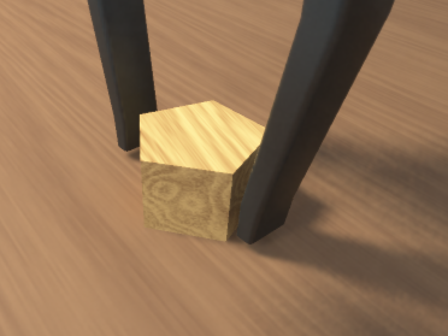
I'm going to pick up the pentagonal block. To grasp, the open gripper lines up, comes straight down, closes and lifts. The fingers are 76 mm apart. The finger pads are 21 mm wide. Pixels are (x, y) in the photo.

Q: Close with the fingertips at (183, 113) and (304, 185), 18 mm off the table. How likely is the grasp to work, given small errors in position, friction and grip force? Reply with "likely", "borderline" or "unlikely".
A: likely
